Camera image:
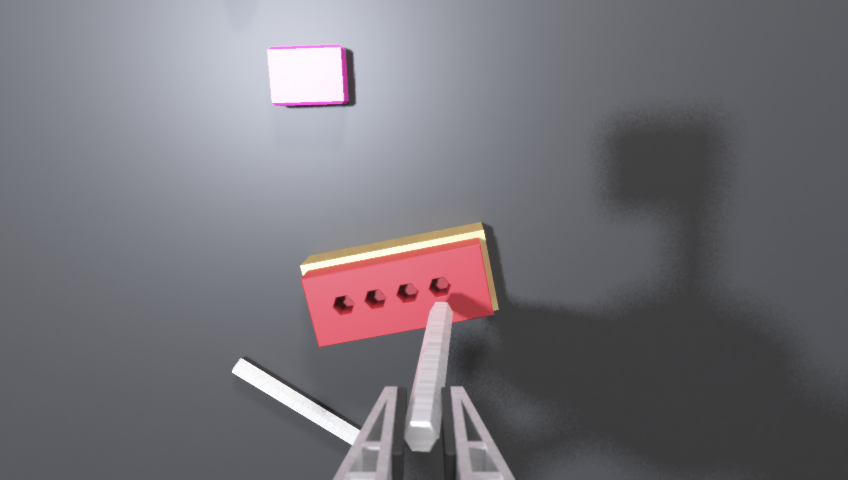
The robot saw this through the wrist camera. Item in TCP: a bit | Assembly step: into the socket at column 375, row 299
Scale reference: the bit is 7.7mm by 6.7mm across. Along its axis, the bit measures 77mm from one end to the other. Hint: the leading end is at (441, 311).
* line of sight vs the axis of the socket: 20 deg
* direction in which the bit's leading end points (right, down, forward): [0.09, -0.22, 0.97]
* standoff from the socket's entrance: 17 mm
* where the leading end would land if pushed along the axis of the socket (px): (441, 294)
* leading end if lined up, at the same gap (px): (369, 316)
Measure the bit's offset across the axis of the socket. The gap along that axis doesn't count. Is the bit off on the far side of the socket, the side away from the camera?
No
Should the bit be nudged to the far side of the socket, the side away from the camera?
Yes
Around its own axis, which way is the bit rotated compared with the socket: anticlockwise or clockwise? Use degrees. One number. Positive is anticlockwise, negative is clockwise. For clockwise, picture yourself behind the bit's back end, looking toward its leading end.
-12
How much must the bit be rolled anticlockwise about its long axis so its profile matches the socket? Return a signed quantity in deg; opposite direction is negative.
+12
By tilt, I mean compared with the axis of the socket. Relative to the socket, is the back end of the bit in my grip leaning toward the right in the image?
No
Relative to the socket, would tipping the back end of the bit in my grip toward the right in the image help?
Yes
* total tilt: 3 deg
